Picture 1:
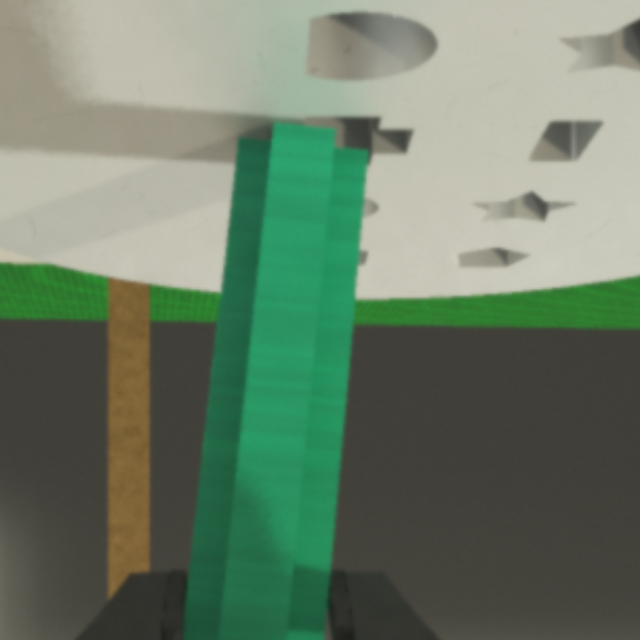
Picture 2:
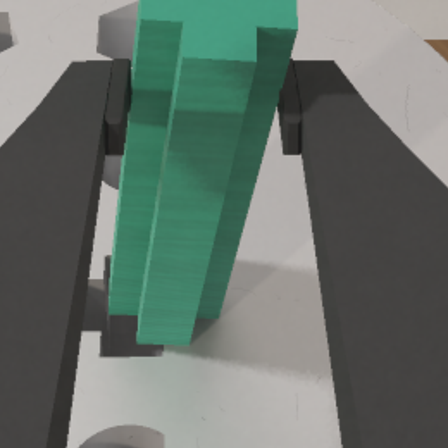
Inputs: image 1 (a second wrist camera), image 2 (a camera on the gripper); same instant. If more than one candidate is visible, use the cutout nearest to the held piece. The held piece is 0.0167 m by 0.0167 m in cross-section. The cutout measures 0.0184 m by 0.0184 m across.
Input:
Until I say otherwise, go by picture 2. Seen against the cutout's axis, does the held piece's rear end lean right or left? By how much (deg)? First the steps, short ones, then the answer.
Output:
Tip at x=164, y=292
50 mm back along its center line: x=196, y=121
If it were straight, that would be at x=155, y=66
The difference has a component of 36.6 px right
At about 8.05 px/mm, that's 36.6 / 8.05 = 4.5 mm
Its rear end leans asin(4.5 / 50) = 5° that way, so its tip points left
Final answer: 5 degrees right
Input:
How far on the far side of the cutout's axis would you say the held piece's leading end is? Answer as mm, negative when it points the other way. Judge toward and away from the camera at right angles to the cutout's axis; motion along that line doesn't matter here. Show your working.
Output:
Picture 2: tip at x=164, y=292, cutout at x=133, y=304
Picture 1: tip at x=302, y=158, cutout at x=339, y=141
Let g be the gap along the axis, d the offset away from picture 2's camera, and s the offset to the right in picture 2
s ≈ 4.8 mm
In picture 2 it looks 1.4 mm out along the axis: 0.56 g + 0.83 d - 0.02 s = 1.4
In picture 1 it looks 2.0 mm out along the axis: 0.94 g + 0.33 d = 2.0
Solving: g = 2.0 mm, d = 0.5 mm
Final answer: 0.5
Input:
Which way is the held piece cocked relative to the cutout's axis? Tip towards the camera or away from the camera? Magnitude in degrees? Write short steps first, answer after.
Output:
Tip at x=164, y=292
50 mm back along its center line: x=196, y=121
If it were straight, that would be at x=155, y=66
The difference has a component of 52.4 px towards the camera
At about 5.94 px/mm, that's 52.4 / 5.94 = 8.8 mm
Its rear end leans asin(8.8 / 50) = 10° that way, so its tip points away from the camera
Final answer: 10 degrees away
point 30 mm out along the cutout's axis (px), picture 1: x=340, y=371
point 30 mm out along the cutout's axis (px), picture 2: x=124, y=180
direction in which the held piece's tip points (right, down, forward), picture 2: [-0.12, 0.56, 0.82]
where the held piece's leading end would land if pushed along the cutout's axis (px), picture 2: x=164, y=300
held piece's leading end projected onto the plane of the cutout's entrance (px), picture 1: x=302, y=144
